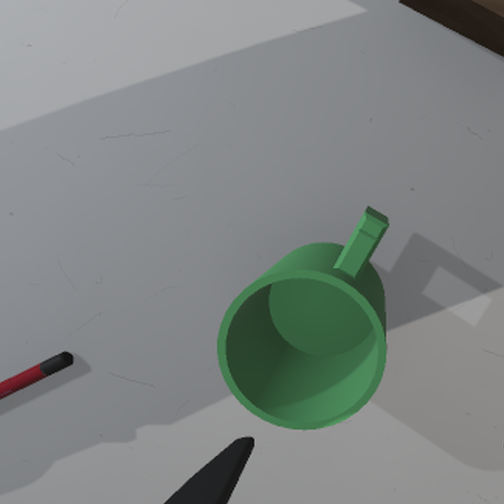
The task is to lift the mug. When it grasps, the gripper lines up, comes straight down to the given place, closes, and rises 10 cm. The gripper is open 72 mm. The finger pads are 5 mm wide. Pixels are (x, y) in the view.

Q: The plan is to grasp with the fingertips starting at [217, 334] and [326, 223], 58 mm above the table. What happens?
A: It slips out as the fingers close.
